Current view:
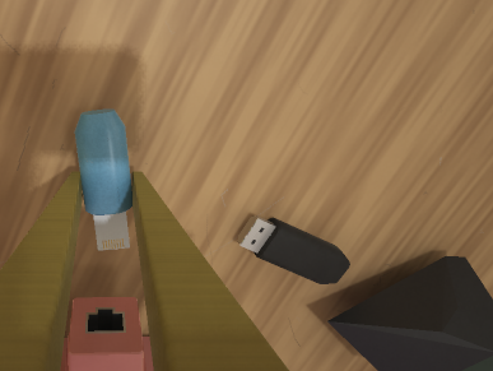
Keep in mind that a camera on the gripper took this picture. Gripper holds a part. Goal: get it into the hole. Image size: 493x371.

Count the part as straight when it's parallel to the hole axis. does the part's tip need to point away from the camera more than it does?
yes
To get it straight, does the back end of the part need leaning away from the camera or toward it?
Toward the camera
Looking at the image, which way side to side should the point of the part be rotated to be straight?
Left
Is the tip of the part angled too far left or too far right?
Too far right
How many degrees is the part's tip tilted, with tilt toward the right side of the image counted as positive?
7°
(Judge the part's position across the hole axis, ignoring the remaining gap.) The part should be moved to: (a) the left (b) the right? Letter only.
a
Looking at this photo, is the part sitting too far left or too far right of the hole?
It's sitting too far right.
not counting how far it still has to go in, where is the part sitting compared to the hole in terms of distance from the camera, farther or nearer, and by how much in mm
farther, 14.9 mm
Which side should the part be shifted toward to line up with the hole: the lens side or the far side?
the lens side
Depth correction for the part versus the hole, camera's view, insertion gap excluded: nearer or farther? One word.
nearer
